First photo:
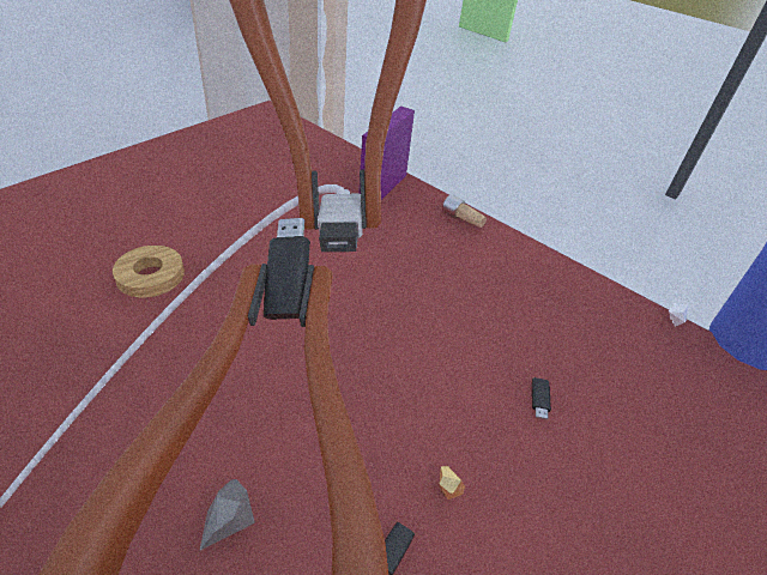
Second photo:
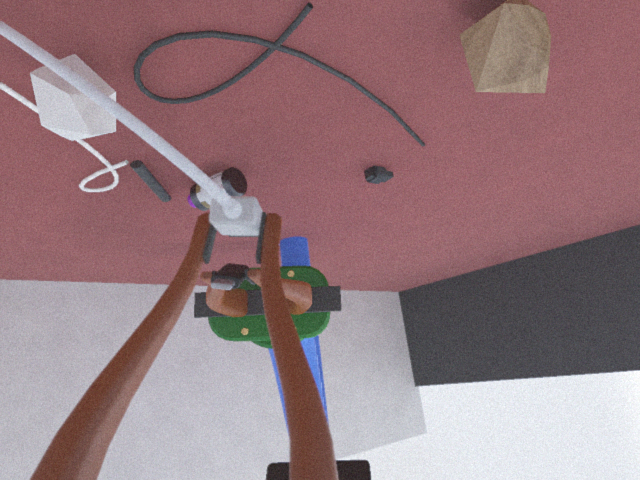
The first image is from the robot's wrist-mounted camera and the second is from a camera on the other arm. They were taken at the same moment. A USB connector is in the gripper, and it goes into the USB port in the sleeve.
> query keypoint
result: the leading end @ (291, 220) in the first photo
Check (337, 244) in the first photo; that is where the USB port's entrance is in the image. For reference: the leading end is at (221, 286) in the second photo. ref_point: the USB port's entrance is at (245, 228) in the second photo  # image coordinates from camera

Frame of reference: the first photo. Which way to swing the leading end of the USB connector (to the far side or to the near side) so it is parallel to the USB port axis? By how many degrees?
Far side, 21 degrees

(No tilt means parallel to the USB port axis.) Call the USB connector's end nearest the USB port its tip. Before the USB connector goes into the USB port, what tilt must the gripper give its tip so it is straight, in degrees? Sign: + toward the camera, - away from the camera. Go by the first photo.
-21°

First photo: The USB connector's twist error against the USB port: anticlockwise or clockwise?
The twist error is anticlockwise.

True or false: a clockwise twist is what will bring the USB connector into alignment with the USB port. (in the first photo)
True

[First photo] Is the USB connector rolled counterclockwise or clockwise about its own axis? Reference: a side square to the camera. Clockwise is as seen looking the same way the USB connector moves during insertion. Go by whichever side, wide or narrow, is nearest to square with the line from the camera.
Counterclockwise

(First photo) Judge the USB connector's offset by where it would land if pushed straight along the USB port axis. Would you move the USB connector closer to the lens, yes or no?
No

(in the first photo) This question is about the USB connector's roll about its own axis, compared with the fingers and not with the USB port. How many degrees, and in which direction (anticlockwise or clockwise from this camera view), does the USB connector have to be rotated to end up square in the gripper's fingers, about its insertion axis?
9°, clockwise
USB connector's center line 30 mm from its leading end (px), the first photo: (283, 312)
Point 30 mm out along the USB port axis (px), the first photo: (329, 309)
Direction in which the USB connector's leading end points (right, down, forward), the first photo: [0.01, -0.93, 0.38]
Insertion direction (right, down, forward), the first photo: [0.03, -0.72, 0.70]
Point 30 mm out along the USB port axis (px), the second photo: (257, 245)
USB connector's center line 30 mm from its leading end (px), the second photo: (236, 269)
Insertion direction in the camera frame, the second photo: [-0.02, -0.24, -0.97]
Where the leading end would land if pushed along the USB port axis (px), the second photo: (213, 282)
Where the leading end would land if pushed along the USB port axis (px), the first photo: (297, 197)

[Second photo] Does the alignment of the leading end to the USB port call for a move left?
No

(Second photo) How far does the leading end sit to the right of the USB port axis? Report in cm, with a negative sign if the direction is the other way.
-1.1
